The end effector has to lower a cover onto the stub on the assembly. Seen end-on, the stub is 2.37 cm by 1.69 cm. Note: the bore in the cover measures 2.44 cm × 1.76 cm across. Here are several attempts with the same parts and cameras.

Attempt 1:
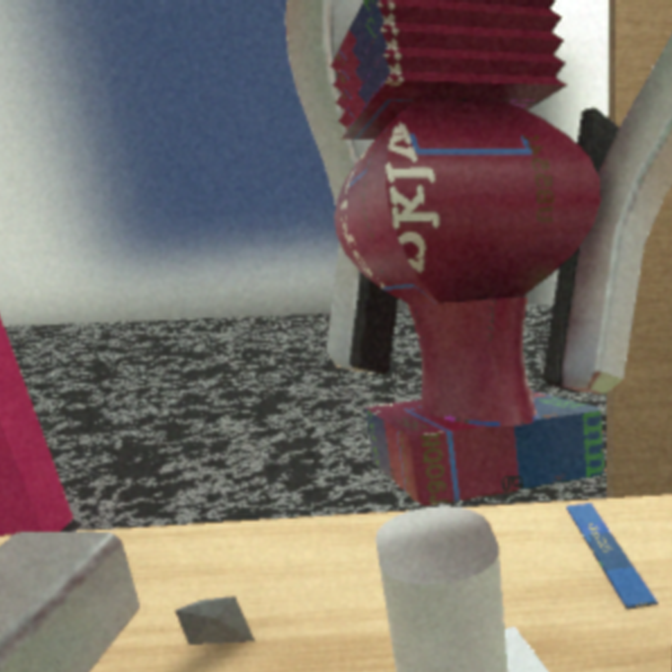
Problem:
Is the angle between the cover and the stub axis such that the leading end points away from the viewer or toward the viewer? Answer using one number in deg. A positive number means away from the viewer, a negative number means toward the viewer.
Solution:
-11

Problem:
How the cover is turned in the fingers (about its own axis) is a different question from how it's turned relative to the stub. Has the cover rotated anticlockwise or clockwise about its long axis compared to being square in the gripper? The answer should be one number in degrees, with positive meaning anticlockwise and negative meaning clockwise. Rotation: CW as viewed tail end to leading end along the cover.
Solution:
-30

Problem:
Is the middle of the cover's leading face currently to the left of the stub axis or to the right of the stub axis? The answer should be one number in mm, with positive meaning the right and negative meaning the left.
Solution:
7

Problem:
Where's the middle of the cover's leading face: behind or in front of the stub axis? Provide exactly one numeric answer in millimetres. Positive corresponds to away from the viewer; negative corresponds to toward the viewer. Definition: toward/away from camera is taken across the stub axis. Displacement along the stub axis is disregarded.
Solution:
1

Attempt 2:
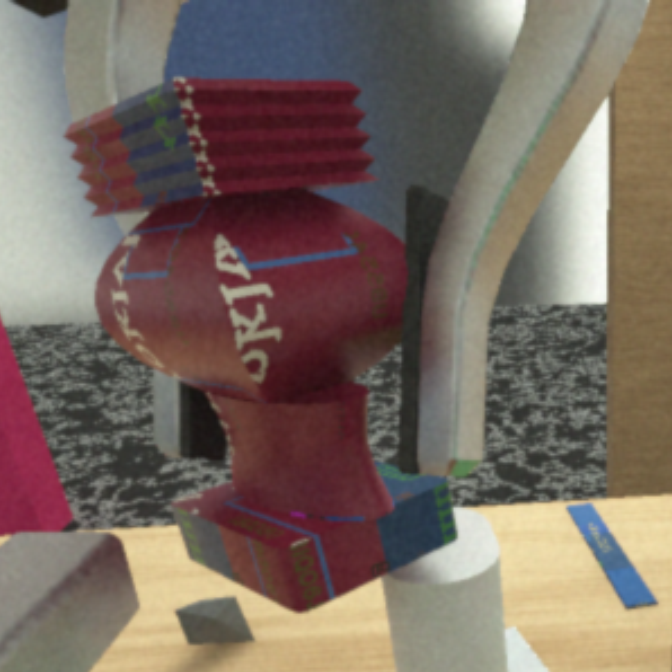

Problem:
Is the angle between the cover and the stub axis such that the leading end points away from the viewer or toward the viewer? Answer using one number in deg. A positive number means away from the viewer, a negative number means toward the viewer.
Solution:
-6

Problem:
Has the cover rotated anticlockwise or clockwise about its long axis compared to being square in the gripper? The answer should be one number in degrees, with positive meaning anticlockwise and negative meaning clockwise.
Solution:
-15

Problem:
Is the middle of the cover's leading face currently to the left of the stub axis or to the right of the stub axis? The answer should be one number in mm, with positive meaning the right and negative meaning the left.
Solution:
-16

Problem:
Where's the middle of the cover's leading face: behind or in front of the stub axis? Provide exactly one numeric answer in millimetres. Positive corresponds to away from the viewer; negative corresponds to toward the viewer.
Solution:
-1

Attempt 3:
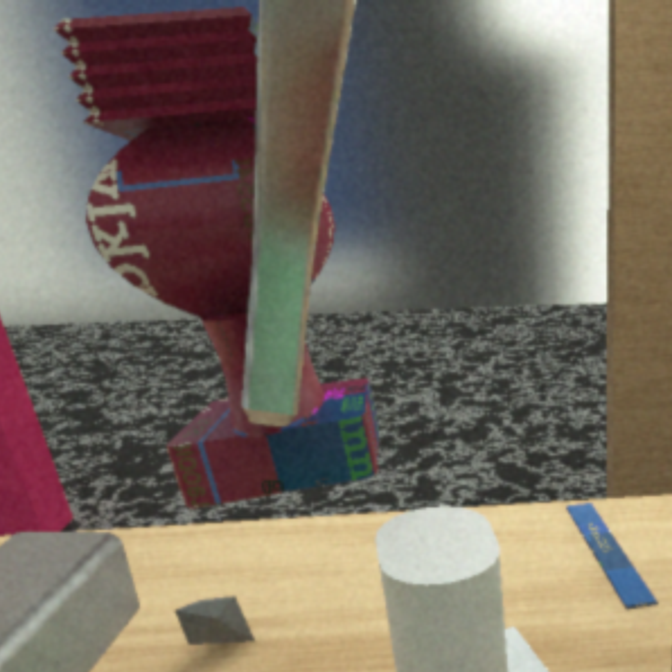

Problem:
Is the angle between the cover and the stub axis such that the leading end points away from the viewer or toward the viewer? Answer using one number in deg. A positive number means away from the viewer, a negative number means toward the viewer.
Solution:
-7

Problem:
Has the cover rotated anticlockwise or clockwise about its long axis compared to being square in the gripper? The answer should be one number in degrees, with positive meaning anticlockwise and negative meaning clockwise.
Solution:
-6

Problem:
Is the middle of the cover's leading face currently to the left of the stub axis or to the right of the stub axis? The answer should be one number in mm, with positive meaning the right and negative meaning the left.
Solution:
-18

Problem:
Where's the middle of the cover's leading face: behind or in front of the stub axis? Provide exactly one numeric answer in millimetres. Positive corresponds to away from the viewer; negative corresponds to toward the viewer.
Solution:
15

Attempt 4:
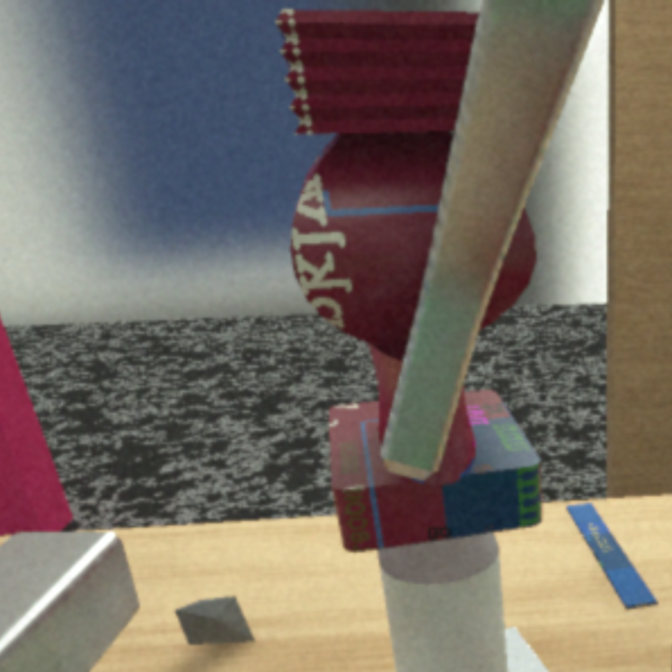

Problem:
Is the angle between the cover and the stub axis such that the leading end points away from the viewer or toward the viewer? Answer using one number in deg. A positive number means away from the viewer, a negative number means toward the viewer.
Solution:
0

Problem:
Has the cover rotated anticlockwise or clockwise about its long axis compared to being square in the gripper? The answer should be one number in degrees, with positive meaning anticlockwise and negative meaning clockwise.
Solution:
9

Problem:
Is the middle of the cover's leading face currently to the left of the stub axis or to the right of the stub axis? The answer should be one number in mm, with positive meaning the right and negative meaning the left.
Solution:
0

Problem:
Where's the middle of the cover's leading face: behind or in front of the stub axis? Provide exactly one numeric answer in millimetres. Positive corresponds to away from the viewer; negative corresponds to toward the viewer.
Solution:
0

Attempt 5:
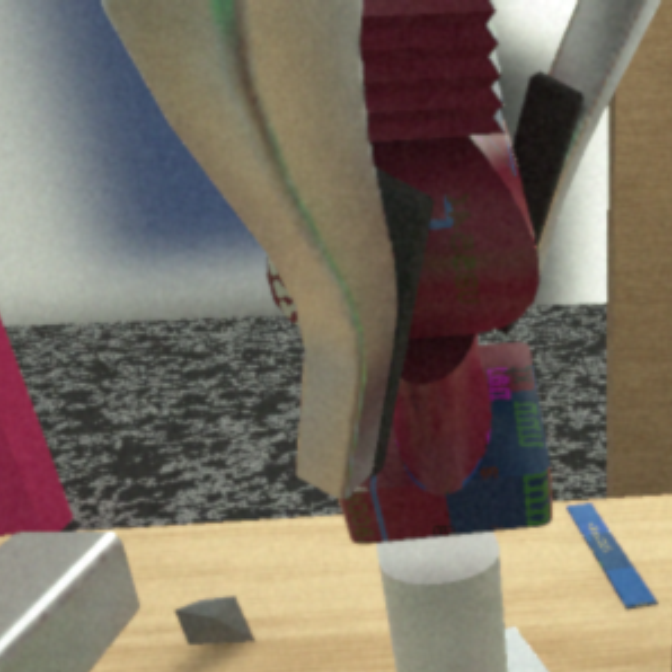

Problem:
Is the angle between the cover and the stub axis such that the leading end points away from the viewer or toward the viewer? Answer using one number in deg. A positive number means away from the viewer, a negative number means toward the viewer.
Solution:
14

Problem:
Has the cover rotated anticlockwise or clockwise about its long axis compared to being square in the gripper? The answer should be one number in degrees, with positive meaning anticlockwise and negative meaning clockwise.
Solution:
29

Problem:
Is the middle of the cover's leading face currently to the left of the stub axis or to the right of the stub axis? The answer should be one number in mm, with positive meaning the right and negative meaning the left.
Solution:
3

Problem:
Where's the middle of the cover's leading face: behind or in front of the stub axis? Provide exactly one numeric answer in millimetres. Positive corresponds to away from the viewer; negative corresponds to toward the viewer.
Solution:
-1

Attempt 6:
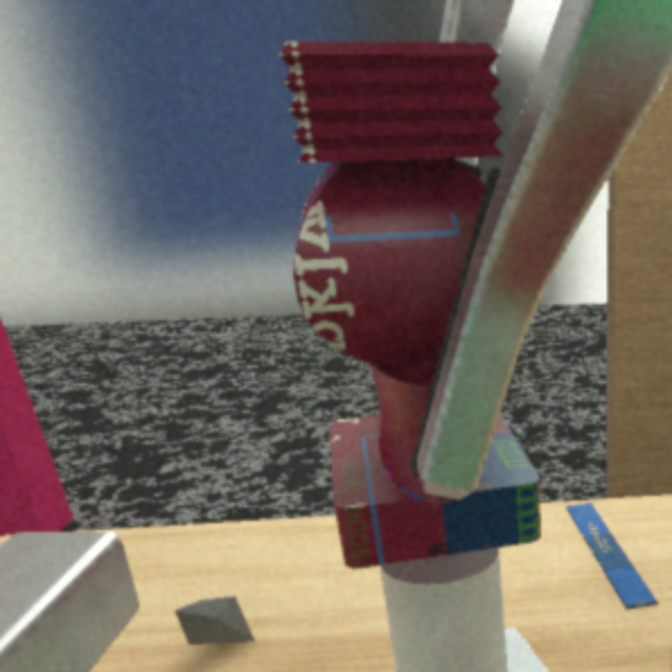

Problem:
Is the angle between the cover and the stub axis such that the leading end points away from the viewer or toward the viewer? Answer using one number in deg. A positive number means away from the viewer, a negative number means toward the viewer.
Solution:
0

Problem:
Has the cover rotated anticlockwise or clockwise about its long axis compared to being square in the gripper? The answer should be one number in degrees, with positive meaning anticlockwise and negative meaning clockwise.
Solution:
0

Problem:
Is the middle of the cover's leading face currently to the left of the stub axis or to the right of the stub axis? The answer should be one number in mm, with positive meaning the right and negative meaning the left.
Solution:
0

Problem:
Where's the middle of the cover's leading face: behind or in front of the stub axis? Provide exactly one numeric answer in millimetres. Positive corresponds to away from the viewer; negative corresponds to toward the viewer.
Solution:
0

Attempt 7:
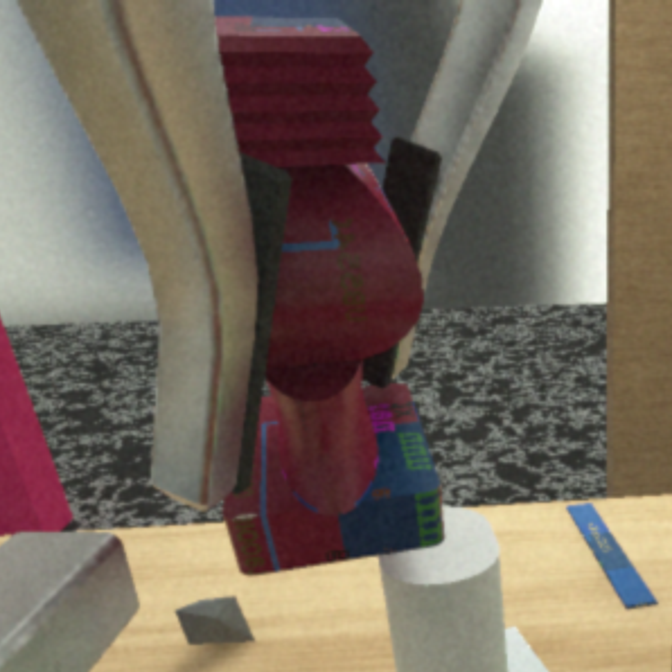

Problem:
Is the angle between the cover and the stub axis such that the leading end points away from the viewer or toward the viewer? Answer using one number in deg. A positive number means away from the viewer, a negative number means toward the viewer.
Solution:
8

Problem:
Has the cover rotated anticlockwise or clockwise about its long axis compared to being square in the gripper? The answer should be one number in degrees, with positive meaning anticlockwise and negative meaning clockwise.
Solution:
30

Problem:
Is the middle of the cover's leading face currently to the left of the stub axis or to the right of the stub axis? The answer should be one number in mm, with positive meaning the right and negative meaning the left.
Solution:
-12

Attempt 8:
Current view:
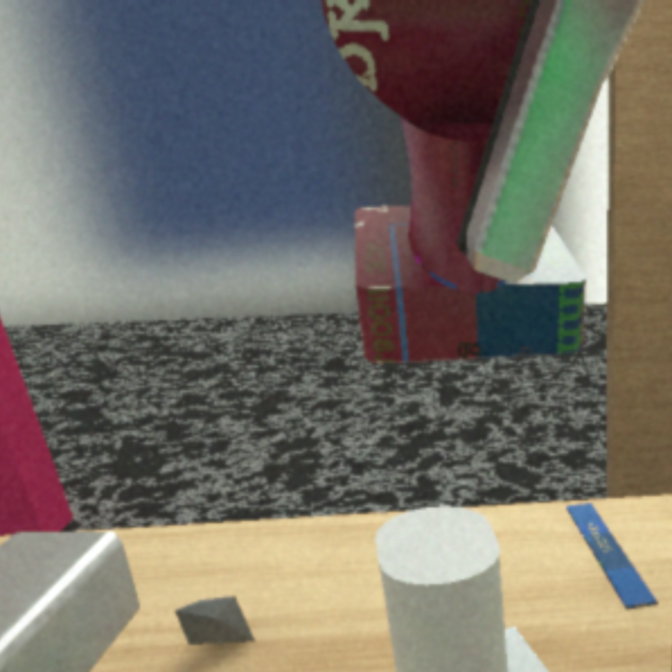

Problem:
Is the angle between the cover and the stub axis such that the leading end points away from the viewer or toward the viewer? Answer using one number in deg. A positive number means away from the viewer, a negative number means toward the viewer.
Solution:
9

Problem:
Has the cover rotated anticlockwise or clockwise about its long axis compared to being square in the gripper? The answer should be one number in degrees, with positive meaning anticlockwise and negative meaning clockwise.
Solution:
-4

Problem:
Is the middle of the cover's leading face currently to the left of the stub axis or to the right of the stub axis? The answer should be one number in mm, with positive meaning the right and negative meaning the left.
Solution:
7

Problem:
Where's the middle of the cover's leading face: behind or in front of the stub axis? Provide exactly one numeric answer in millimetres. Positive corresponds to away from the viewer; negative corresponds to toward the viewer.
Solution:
2
